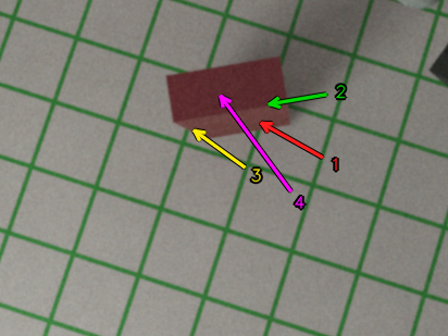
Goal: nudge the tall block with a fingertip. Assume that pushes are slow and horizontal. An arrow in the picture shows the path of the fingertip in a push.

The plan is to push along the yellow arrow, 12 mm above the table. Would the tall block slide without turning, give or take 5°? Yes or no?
No
